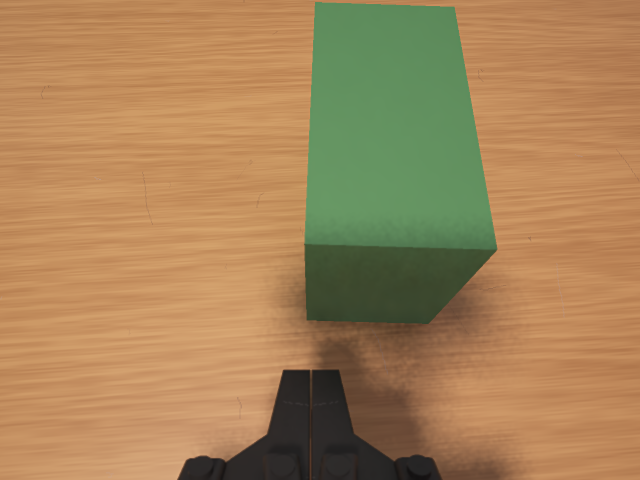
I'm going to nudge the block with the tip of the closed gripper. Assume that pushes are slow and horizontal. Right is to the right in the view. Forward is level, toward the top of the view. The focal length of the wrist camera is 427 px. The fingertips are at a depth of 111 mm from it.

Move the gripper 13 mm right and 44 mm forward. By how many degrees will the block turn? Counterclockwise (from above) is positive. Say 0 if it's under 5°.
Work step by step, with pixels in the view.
The push goes from [311, 384] to [356, 234].
In the view, it goes mostly up.
The center of mass is at [375, 174]. Projected to the push's height, it's at [383, 138].
The push's line passes through the center of mass.
Pushing up, through the center of mass, slides it with almost no turn.
Answer: 0
